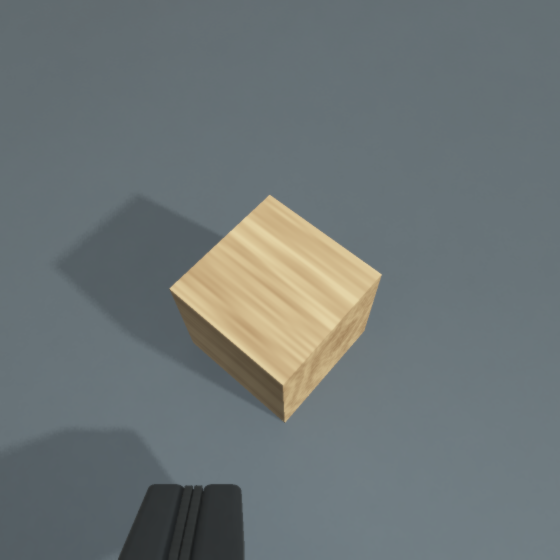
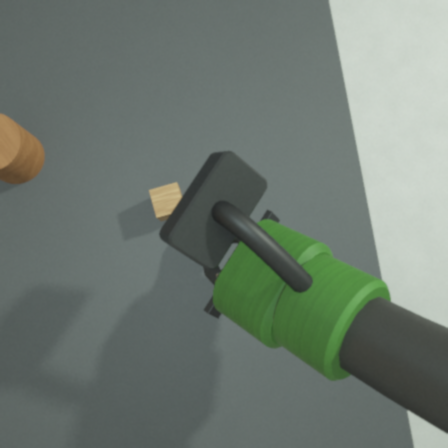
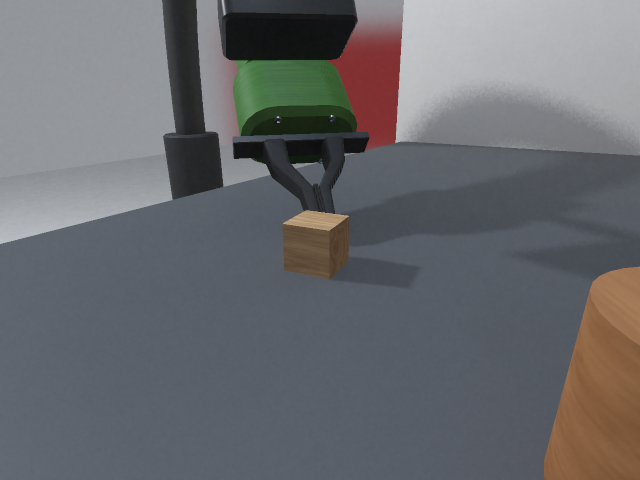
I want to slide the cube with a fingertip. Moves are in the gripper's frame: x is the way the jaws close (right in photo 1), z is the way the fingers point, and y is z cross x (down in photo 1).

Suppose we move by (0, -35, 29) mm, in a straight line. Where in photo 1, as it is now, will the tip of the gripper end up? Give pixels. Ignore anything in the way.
(204, 235)

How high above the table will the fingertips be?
21 mm

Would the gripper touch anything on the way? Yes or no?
Yes

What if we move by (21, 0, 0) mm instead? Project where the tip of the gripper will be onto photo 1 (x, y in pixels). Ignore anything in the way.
(331, 516)
